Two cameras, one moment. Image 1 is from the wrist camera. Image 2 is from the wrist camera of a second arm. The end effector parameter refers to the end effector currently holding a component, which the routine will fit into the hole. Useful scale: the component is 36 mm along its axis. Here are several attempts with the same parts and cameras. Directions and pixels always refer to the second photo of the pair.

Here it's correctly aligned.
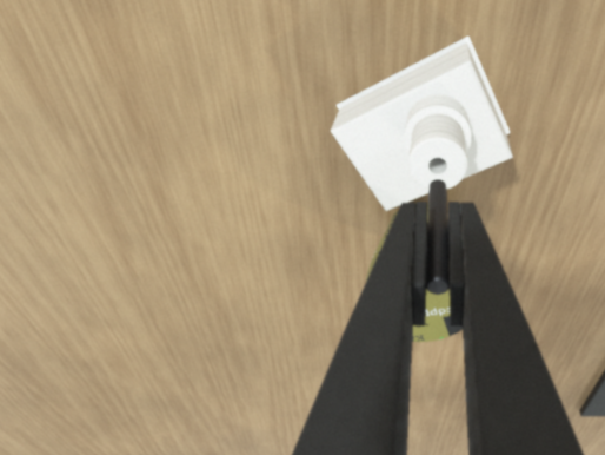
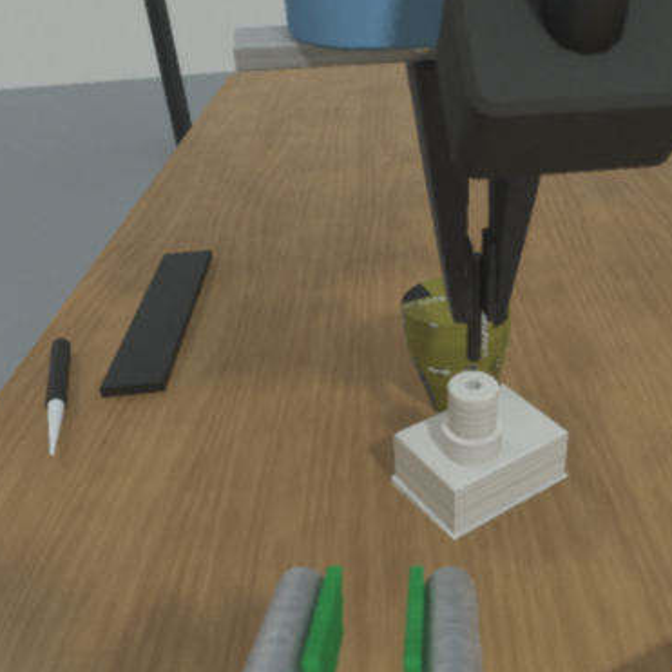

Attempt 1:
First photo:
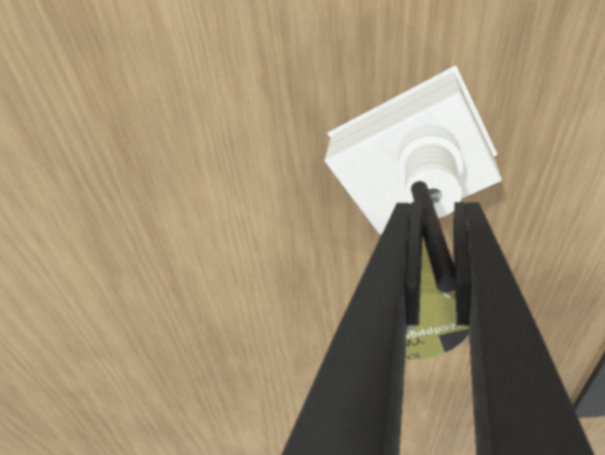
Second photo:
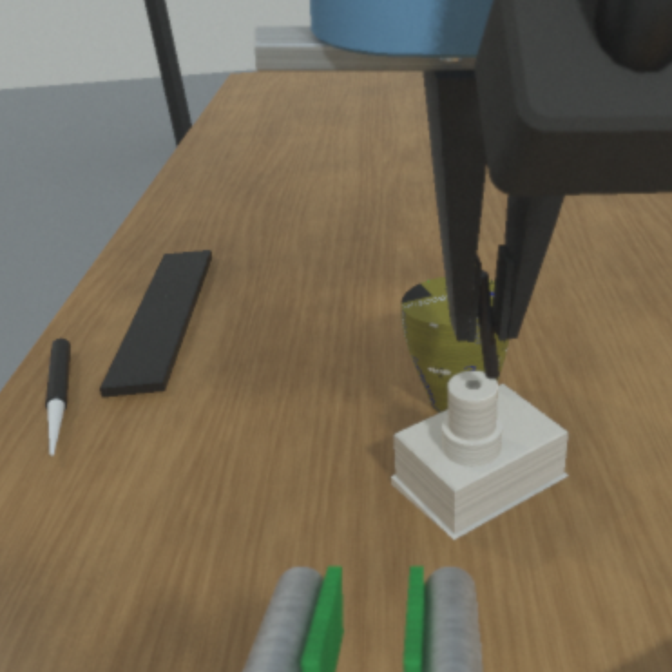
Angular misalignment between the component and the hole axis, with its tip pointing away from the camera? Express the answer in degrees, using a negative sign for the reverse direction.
2

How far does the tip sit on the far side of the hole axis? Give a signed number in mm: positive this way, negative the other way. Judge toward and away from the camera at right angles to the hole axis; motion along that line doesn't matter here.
-7.4

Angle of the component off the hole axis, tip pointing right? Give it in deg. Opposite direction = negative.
7

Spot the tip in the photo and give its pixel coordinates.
(492, 375)

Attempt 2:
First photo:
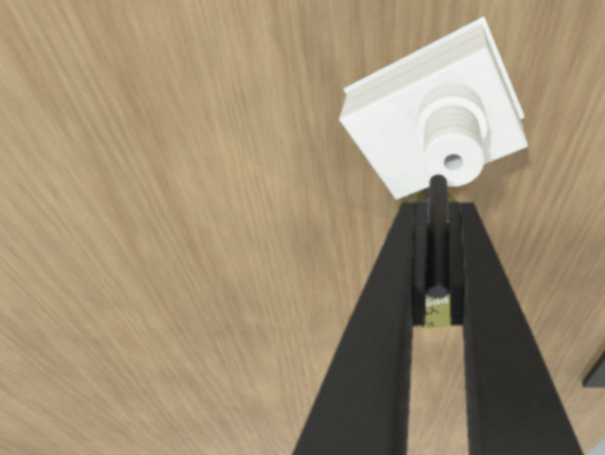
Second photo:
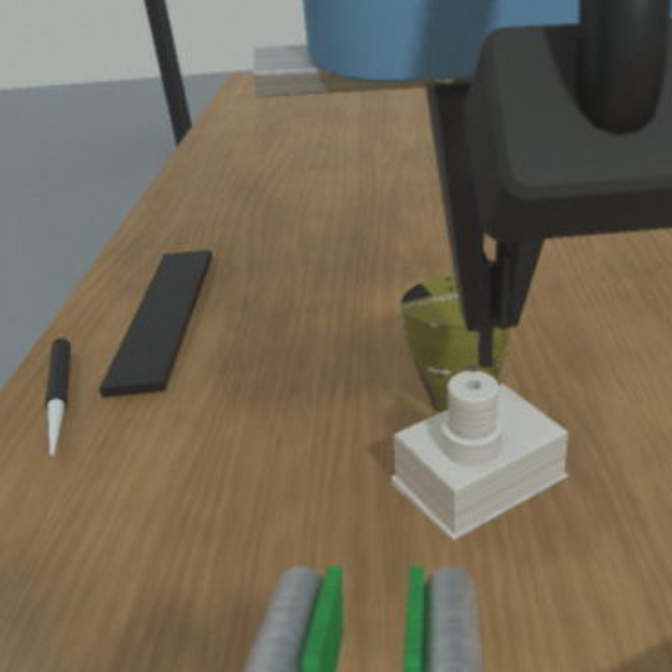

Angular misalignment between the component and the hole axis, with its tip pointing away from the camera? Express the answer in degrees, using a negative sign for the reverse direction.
0

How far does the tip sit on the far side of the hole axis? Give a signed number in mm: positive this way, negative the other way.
1.7

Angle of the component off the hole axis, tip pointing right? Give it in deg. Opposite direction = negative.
0

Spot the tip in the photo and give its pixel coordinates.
(485, 364)

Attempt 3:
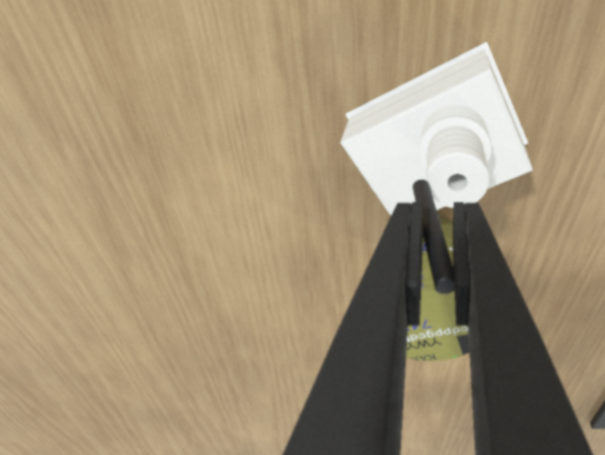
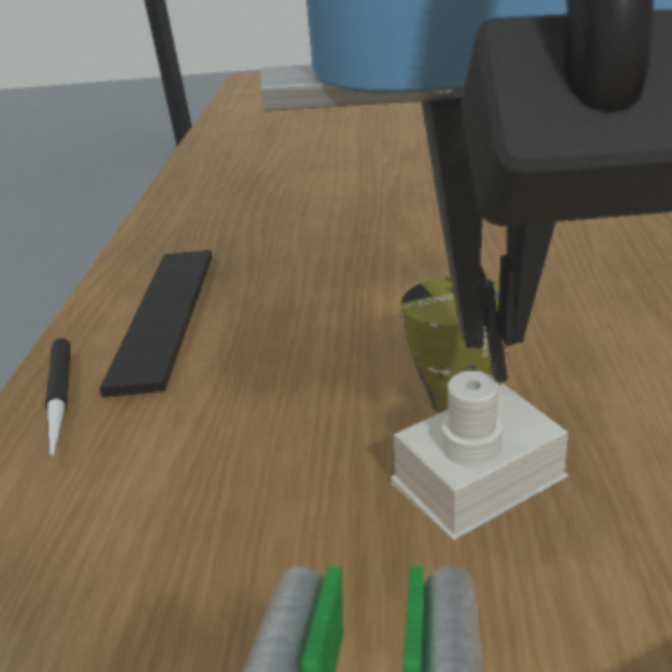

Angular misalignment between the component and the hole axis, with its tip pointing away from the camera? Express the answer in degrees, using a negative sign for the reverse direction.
2

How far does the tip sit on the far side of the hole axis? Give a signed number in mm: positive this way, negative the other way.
2.7

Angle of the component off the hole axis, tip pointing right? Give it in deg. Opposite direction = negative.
9

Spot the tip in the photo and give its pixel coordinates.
(501, 379)

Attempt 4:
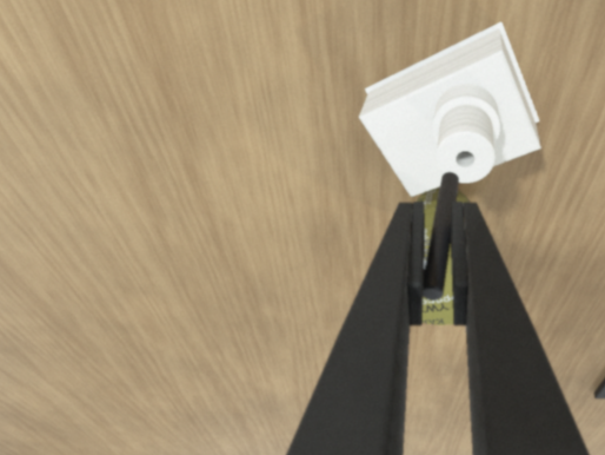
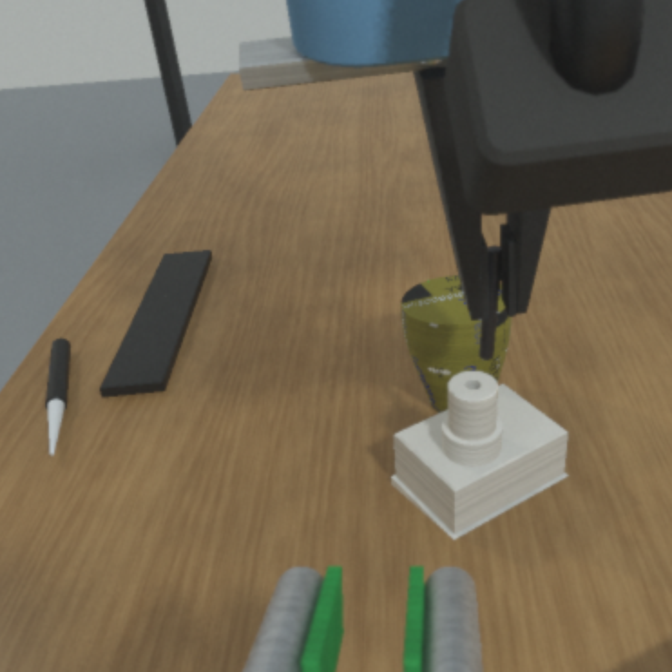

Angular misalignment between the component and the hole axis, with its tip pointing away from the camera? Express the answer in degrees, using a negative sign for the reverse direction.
-5

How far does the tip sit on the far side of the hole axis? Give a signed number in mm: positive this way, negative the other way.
-0.8

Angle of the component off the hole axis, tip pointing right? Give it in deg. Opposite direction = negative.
-3

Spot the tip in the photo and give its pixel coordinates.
(486, 357)
